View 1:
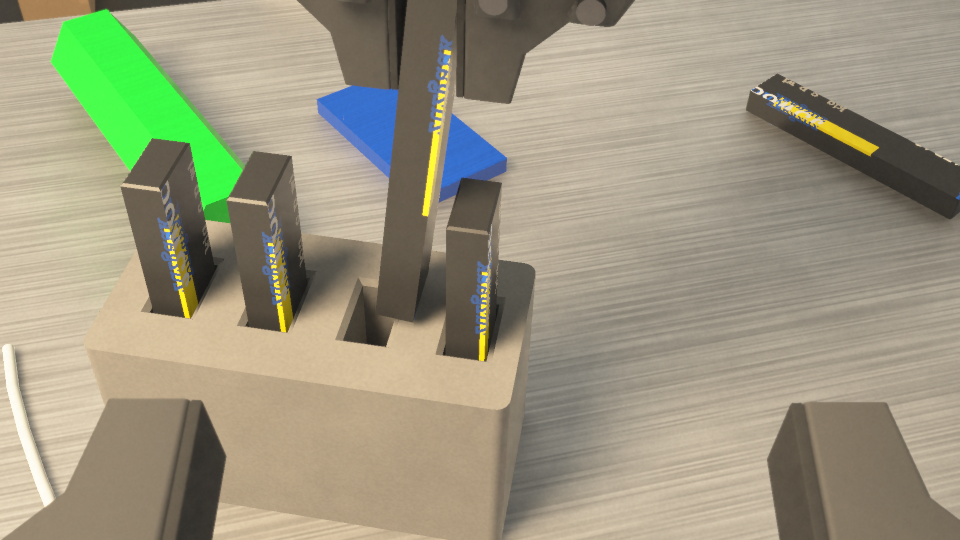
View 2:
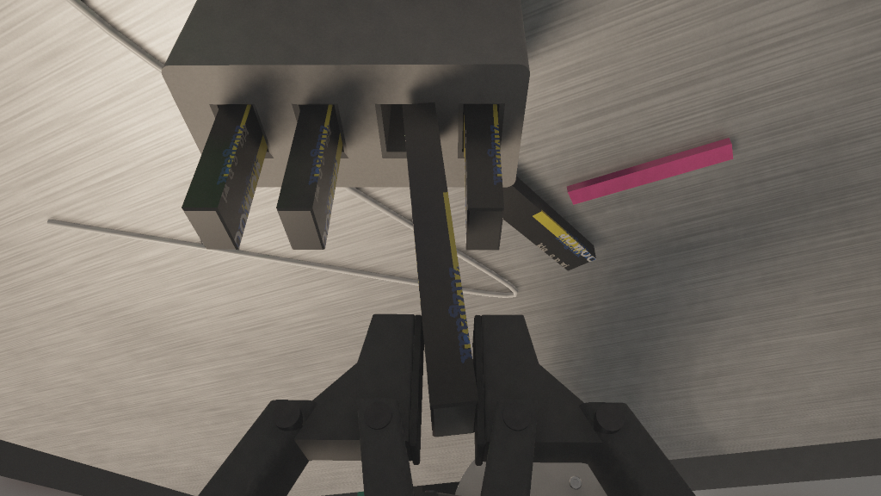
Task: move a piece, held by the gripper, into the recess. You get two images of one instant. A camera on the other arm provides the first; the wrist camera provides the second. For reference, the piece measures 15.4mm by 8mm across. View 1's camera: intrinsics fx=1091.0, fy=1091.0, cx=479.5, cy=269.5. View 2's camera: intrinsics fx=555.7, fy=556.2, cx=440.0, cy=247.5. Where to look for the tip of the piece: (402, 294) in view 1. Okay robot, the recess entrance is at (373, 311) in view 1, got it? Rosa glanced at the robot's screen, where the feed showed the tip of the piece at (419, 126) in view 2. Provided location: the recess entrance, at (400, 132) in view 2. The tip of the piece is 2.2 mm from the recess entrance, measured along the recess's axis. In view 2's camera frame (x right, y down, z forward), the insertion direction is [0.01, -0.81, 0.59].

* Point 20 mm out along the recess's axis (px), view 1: (369, 240)
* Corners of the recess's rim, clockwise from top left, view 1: (362, 281), (403, 287), (385, 342), (342, 336)
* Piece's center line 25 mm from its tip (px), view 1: (413, 206)
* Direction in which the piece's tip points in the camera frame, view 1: [-0.14, 0.70, 0.70]
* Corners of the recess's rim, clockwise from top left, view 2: (380, 107), (416, 107), (419, 155), (386, 155)
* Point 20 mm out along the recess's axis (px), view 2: (396, 188)
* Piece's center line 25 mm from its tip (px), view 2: (428, 199)
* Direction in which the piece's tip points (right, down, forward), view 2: [-0.10, -0.80, 0.59]
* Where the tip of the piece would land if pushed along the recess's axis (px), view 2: (420, 120)
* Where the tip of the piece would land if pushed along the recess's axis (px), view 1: (402, 301)

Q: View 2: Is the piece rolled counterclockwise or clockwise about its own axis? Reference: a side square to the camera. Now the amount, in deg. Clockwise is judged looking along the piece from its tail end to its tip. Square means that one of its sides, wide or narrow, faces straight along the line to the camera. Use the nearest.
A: 2.6° clockwise

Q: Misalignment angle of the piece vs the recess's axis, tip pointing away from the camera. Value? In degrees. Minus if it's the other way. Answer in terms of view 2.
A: 0.8

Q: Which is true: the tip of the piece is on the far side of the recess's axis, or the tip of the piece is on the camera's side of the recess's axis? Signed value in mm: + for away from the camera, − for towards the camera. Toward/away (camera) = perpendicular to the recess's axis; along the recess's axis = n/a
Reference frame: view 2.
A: -4.6

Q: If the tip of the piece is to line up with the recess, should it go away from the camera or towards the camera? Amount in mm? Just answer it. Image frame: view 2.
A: 4.6 mm away

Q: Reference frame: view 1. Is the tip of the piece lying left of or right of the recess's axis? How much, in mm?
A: 6.2 mm right

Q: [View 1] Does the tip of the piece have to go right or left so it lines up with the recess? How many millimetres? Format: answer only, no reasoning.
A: 6.2 mm left
